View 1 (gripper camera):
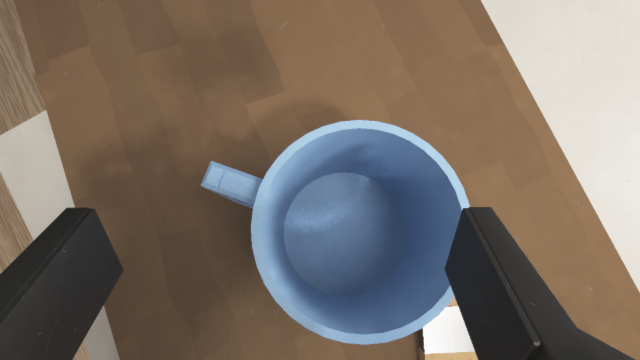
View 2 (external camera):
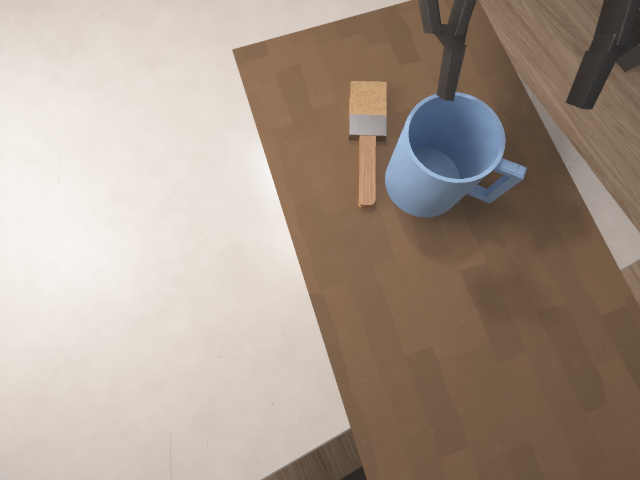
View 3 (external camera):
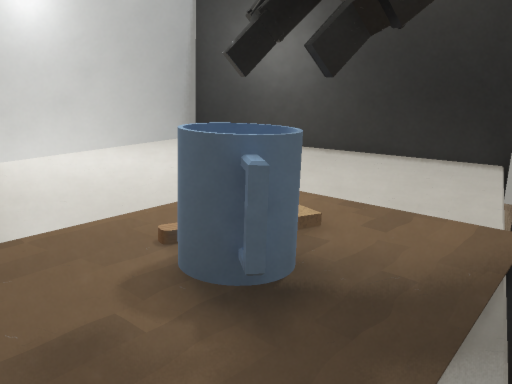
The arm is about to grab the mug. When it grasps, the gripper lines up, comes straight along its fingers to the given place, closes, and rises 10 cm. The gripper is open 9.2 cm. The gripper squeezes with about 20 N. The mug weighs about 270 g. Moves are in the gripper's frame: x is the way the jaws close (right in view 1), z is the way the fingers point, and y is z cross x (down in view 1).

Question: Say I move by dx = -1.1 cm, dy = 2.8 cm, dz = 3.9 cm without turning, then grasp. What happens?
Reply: It's held firmly, and lifts cleanly.
